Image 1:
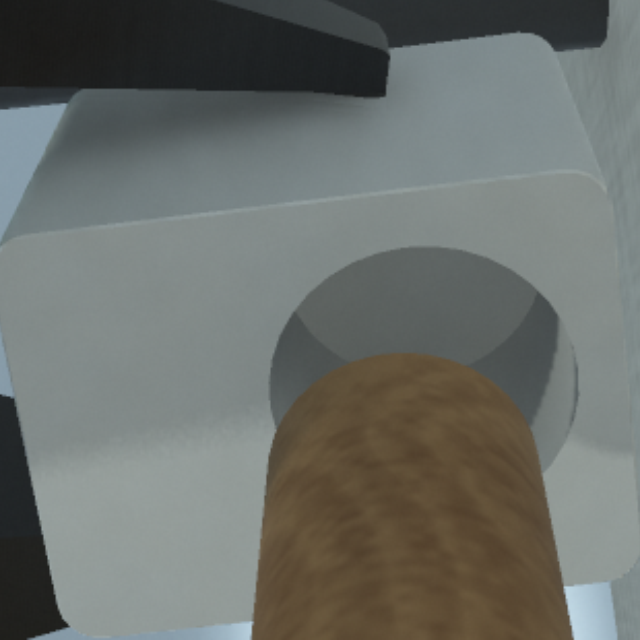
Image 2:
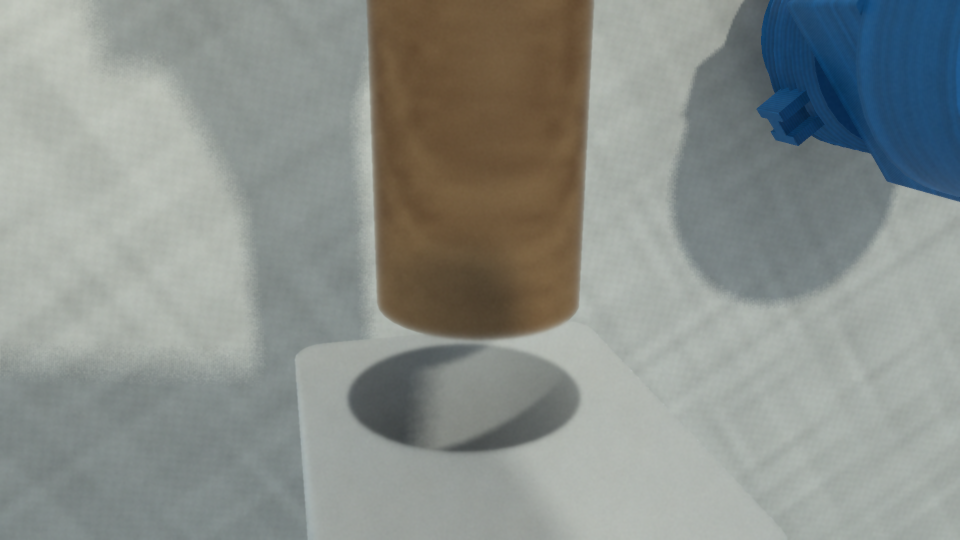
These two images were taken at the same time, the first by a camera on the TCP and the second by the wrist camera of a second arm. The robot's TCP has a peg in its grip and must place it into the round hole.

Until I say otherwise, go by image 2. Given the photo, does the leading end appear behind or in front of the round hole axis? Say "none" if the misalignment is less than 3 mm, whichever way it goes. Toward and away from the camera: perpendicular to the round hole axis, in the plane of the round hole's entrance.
none
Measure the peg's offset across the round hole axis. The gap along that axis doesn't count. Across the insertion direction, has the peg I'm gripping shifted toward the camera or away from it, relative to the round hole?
It has shifted toward the camera.
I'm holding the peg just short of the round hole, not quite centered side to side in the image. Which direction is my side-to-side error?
Rightward.
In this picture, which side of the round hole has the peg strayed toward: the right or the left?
It has strayed toward the right.
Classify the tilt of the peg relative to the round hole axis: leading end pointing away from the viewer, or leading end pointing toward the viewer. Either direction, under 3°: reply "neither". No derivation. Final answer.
neither
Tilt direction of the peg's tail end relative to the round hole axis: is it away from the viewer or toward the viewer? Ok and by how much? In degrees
0.2° toward
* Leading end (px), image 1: (403, 476)
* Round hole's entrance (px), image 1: (423, 389)
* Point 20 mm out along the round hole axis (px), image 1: (435, 528)
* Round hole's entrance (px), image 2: (464, 391)
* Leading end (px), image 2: (478, 298)
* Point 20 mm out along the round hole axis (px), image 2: (464, 206)
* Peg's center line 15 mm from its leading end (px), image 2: (479, 147)
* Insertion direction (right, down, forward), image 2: [-0.01, 0.94, 0.33]
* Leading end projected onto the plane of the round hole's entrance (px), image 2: (477, 399)
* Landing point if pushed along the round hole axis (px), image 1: (399, 403)
